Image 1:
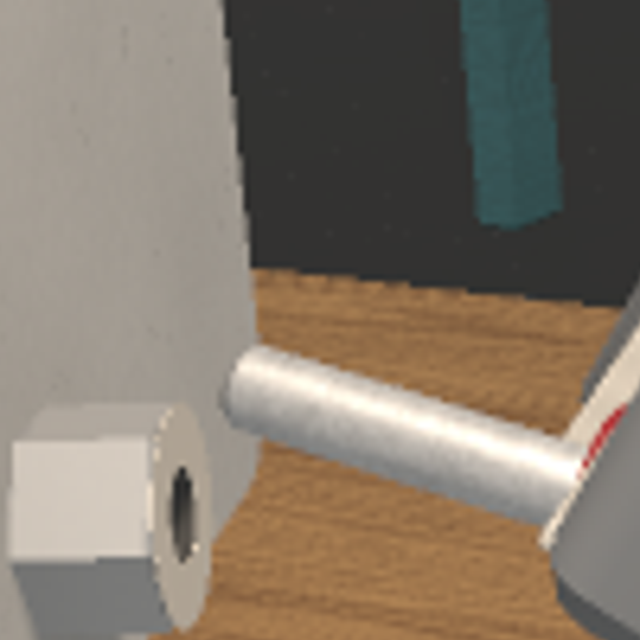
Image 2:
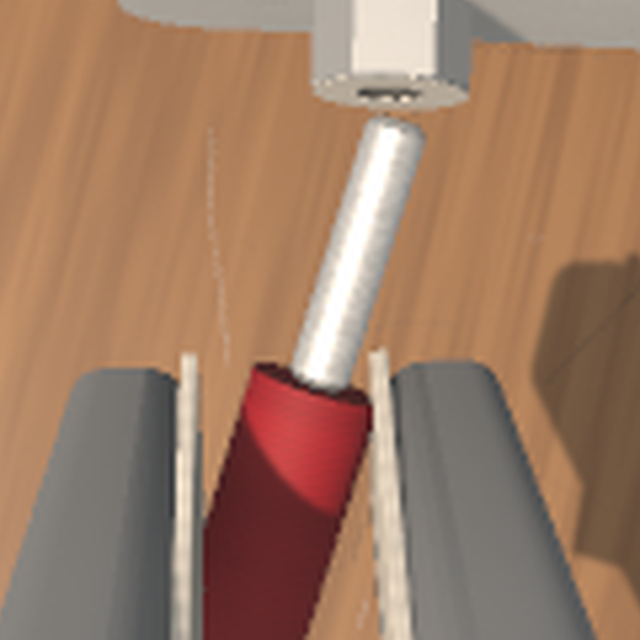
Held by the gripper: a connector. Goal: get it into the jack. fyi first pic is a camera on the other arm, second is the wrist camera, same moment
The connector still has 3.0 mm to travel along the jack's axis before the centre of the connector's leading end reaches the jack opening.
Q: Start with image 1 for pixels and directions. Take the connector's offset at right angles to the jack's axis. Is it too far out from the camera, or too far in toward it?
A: Too far in toward the camera, 1.4 mm.
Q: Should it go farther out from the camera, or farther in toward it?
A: Farther out from the camera, 1.4 mm.
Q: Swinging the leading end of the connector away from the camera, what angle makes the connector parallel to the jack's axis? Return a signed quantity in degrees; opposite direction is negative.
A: -10
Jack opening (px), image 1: [182, 515]
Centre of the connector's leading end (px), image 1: [236, 383]
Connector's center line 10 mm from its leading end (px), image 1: [435, 446]
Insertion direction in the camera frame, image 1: [-0.99, 0.03, 0.11]
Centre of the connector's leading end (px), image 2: [399, 120]
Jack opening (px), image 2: [390, 93]
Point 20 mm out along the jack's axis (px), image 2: [377, 391]
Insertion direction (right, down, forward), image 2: [0.04, -0.99, 0.14]
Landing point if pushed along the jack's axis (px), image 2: [401, 74]
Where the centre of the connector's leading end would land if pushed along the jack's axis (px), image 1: [170, 385]
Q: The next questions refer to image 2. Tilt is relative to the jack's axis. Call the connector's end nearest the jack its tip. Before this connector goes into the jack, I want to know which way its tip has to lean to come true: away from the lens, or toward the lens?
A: Away from the lens
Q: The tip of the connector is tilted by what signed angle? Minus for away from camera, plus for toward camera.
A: +15°
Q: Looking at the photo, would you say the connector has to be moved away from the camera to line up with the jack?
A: Yes
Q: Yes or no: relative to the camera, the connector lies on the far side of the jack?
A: No
